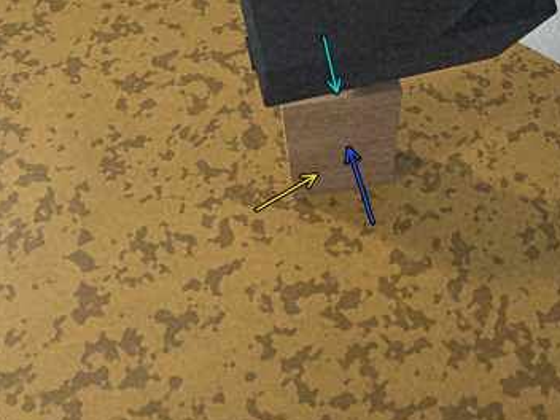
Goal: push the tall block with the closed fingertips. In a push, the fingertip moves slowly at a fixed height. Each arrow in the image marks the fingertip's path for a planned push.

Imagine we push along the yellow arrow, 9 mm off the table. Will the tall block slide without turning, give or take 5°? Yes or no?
Yes

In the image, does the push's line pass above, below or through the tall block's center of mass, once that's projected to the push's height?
Through it

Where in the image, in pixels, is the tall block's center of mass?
[337, 127]

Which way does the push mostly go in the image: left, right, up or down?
right

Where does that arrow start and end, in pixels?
From [256, 209] to [316, 175]
